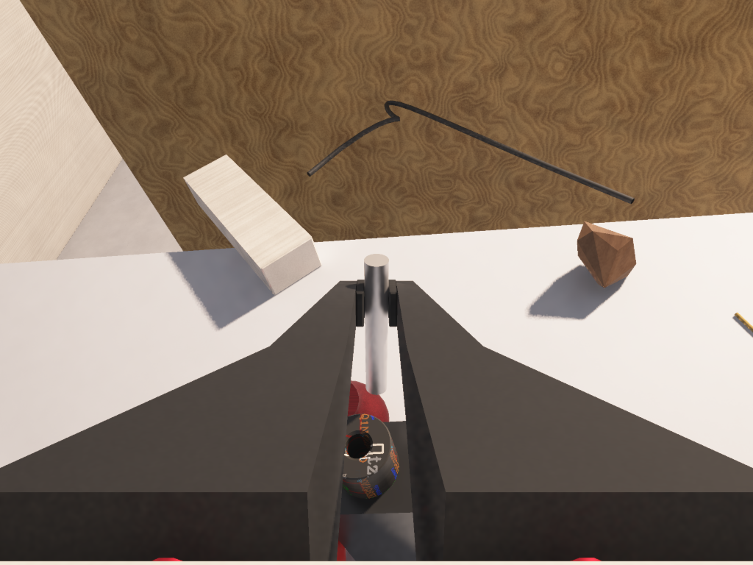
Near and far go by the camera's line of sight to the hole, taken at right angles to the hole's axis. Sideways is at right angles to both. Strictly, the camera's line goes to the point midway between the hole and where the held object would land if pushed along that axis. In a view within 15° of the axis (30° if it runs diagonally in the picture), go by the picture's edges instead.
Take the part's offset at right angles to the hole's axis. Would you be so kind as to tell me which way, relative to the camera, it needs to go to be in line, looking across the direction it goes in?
Toward the camera
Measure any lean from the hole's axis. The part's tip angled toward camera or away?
toward
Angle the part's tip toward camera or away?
away
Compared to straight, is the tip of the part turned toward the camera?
Yes
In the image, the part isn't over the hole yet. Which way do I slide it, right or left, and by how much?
Left, 13 mm
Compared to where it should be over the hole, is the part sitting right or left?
right
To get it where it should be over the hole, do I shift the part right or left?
left
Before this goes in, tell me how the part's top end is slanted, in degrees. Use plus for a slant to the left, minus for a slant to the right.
-15°
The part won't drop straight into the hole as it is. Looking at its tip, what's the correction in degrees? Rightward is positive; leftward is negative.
+15°
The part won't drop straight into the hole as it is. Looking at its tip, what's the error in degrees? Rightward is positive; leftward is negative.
-15°
